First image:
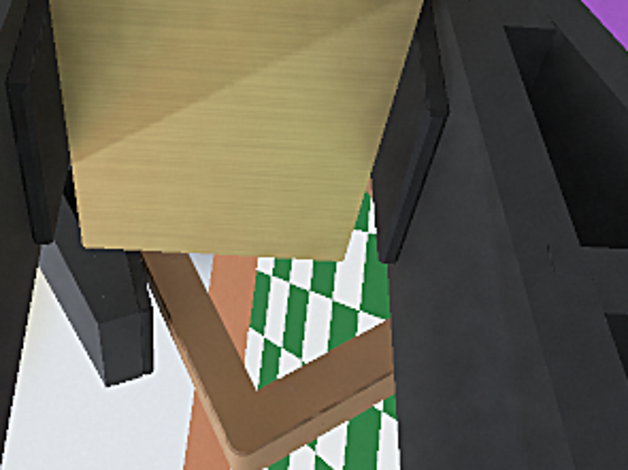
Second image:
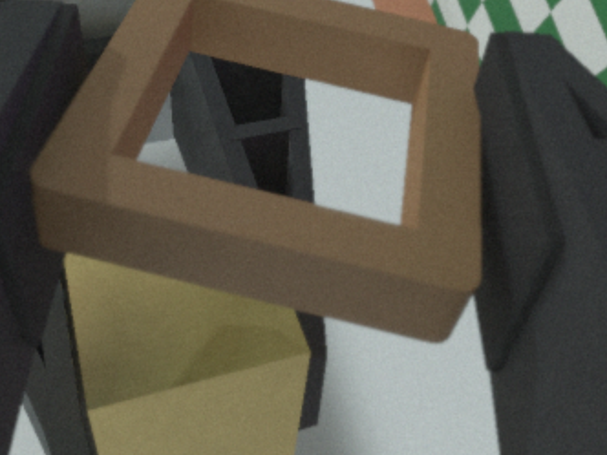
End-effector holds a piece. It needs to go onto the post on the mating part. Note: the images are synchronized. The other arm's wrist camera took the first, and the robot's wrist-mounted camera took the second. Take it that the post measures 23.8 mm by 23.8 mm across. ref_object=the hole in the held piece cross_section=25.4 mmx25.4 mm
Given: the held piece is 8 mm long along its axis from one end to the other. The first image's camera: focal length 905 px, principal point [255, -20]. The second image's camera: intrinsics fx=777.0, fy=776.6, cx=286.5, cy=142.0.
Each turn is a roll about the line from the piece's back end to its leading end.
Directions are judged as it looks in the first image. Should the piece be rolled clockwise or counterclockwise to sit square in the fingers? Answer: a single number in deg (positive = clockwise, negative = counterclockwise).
9
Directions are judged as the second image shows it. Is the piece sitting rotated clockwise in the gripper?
yes
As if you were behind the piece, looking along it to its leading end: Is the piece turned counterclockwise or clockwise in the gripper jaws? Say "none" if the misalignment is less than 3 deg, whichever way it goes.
clockwise
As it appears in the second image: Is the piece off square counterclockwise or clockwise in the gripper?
clockwise
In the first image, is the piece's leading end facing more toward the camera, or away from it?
toward
